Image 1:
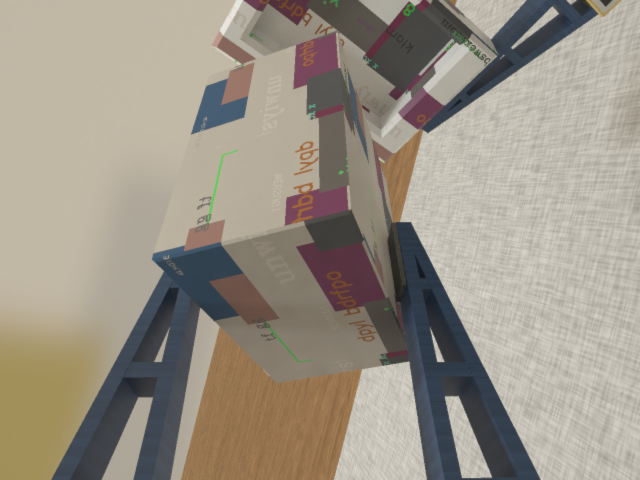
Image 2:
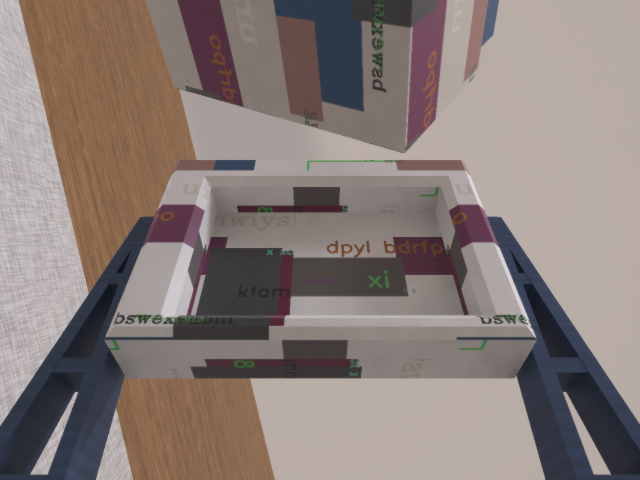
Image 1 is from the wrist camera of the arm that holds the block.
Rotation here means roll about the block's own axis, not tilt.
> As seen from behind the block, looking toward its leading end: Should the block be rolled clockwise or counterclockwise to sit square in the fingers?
clockwise
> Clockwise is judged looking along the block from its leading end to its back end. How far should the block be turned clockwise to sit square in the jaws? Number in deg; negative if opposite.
-21.5
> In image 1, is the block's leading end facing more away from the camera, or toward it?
away
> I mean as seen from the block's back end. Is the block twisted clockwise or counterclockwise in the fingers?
counterclockwise
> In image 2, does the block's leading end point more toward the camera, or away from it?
away
